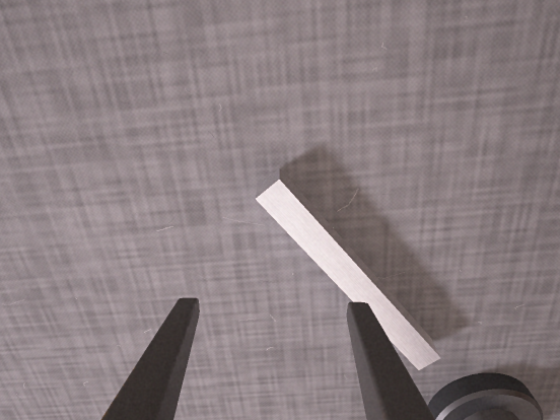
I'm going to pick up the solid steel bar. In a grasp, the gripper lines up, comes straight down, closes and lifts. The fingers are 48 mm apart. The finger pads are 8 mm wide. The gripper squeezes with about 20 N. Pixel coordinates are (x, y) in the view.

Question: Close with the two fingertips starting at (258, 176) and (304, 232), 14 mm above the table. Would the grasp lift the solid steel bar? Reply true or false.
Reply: false
